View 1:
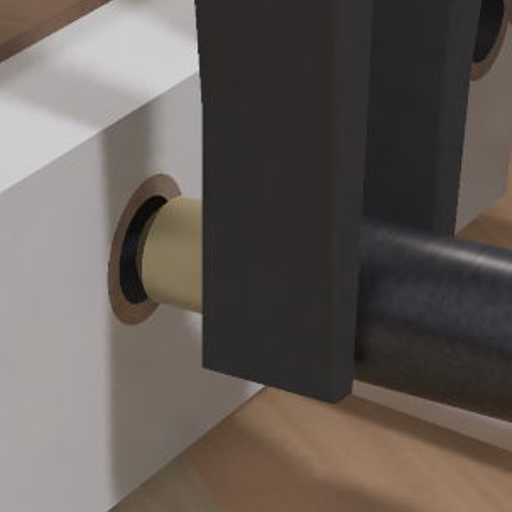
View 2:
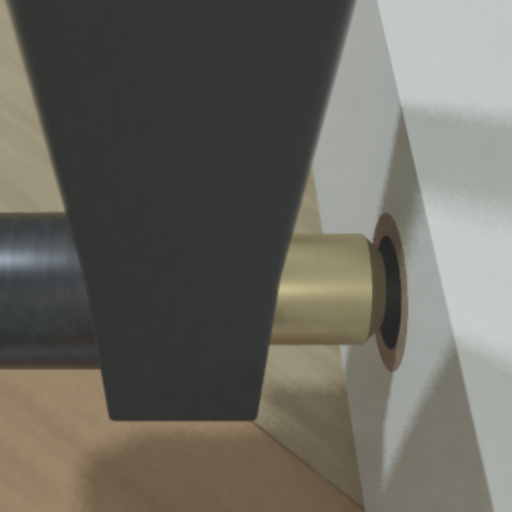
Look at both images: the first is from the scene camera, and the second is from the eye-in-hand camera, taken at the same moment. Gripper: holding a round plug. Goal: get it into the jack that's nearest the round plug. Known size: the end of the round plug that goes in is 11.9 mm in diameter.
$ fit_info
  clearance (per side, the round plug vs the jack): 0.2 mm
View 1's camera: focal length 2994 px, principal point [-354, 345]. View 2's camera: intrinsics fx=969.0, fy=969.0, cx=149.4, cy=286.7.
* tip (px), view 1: [156, 245]
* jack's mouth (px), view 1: [146, 249]
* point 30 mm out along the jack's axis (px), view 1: [402, 310]
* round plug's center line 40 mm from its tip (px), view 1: [499, 332]
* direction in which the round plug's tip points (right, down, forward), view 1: [-0.76, -0.24, 0.60]
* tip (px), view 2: [377, 289]
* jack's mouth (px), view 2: [387, 292]
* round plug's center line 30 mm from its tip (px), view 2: [96, 290]
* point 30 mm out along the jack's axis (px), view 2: [107, 303]
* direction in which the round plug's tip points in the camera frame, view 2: [1.00, -0.01, -0.03]
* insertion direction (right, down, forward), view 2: [1.00, -0.04, -0.01]
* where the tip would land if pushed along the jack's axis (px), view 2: [389, 288]
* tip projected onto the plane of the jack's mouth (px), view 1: [146, 243]

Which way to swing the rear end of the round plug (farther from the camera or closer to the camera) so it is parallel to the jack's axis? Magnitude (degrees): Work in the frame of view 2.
closer, 1.1°

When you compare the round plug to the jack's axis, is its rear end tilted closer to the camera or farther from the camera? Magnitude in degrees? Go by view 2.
farther, 1.1°

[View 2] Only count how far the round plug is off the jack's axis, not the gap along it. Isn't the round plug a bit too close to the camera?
Yes

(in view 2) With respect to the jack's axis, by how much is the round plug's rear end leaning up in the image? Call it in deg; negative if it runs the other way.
2.0

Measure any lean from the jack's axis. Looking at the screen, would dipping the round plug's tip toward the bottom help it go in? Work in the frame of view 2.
No

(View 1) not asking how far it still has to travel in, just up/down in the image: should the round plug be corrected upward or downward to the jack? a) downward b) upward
a

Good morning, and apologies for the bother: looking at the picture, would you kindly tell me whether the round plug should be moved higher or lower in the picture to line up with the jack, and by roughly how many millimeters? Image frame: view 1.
Lower, by 1 mm

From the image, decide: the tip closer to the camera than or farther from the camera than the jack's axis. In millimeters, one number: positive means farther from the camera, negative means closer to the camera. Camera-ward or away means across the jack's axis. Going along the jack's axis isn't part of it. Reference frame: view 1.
0
